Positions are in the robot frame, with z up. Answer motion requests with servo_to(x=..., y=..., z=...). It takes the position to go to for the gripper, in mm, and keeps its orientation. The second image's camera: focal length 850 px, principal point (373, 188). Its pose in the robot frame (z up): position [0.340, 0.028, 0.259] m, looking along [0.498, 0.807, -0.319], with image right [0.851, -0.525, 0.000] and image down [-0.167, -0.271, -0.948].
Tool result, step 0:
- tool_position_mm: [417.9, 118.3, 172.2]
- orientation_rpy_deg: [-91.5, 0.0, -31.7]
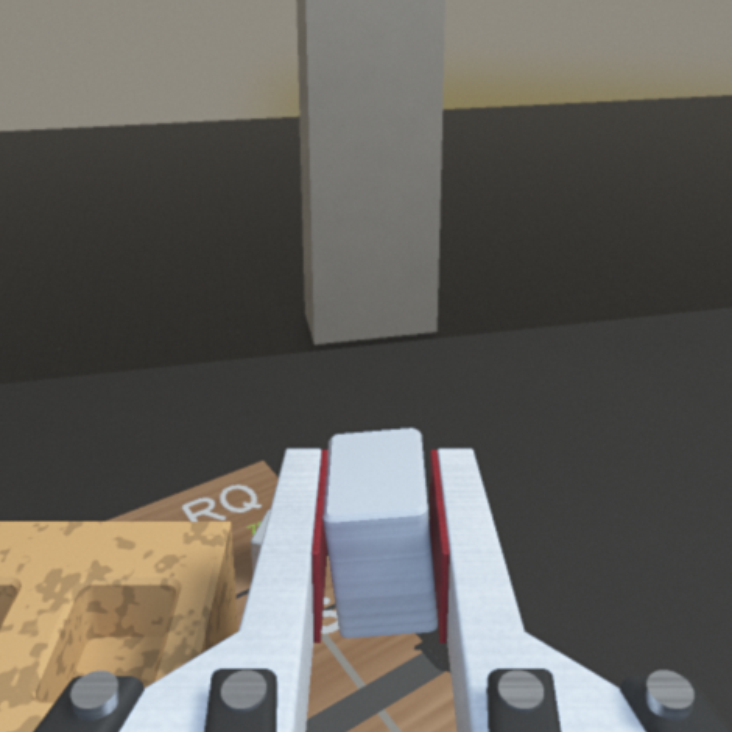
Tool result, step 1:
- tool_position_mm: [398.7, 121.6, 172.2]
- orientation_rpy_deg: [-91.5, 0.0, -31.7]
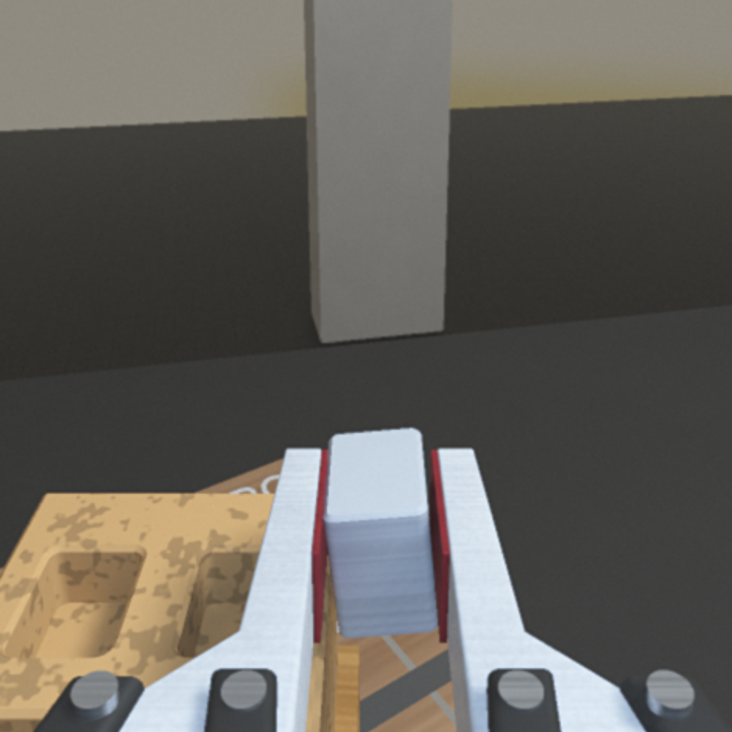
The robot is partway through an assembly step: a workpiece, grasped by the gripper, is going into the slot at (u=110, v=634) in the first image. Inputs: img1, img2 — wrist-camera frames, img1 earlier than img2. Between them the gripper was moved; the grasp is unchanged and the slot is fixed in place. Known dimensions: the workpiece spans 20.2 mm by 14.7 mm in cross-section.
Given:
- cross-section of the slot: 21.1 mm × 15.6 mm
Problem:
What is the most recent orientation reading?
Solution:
[-91.5, 0.0, -31.7]

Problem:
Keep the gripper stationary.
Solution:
servo_to(x=398.7, y=121.6, z=172.2)

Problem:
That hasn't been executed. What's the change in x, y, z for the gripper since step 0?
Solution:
[-19.2, 3.3, 0.0]
